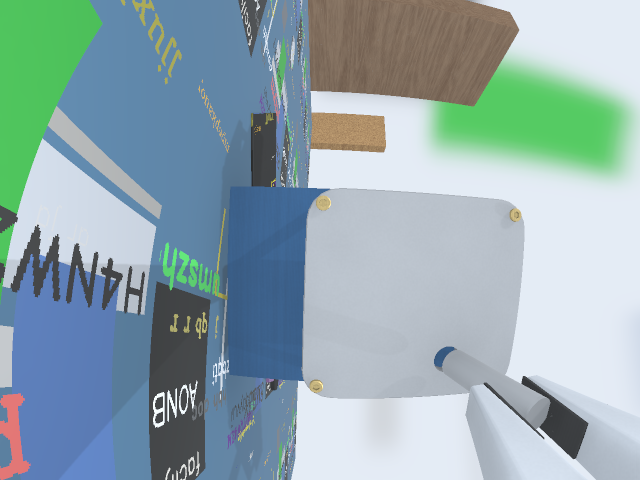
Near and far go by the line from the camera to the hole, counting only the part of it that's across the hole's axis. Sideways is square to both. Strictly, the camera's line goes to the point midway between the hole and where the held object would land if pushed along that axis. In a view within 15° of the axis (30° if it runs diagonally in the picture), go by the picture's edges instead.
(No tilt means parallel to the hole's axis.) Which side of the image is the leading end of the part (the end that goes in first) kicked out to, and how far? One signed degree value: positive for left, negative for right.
9°

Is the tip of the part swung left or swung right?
It's swung left.

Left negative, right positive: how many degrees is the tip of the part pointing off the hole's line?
-9°

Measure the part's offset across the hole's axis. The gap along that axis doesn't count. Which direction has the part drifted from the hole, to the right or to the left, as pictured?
It has drifted to the right.

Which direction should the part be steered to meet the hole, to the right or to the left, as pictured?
It should be steered to the left.

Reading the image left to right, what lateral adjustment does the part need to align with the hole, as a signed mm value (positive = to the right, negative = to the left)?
-0.9 mm

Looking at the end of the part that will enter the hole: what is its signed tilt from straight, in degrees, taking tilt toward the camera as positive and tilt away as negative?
9°

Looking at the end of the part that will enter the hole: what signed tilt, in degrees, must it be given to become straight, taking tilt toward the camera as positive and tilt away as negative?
-9°

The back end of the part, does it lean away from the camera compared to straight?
Yes
